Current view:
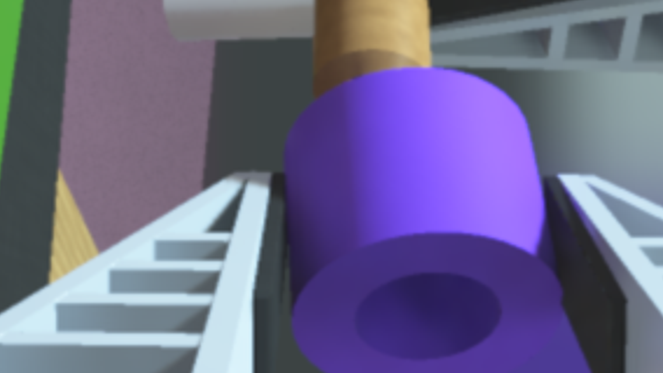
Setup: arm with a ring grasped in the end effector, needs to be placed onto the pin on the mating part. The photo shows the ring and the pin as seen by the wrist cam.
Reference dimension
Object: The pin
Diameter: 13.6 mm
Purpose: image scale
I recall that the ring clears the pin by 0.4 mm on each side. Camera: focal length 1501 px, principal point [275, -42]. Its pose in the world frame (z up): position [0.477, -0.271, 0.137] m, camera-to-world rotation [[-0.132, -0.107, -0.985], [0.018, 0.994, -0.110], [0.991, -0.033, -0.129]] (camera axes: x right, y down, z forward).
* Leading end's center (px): [405, 151]
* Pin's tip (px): [372, 102]
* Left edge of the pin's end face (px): [330, 103]
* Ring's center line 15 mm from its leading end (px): [420, 264]
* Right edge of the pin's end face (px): [415, 101]
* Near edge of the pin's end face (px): [371, 74]
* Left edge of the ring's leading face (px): [283, 160]
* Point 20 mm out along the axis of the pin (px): [375, 252]
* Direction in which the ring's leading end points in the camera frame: [-0.03, -0.66, 0.75]
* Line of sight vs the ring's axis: 49 degrees
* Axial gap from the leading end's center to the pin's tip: 8.6 mm
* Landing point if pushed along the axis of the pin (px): [403, 90]
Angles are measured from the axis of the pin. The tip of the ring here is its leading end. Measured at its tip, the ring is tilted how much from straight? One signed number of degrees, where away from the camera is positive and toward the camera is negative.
+4°
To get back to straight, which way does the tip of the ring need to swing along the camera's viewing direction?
Toward the camera
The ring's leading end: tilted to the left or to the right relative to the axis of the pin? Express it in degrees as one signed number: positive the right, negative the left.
-4
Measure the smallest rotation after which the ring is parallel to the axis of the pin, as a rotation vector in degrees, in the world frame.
[-3, 2, 4]
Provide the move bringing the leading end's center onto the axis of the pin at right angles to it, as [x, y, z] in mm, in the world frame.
[-1.3, 1.2, -3.6]
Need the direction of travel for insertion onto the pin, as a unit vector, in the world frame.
[-0.62, -0.78, -0.04]
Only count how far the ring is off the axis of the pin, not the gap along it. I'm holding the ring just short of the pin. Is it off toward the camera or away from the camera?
It's off toward the camera.
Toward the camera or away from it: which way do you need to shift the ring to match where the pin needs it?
Away
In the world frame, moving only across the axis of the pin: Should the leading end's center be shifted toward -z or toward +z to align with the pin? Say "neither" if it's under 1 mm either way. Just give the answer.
-z
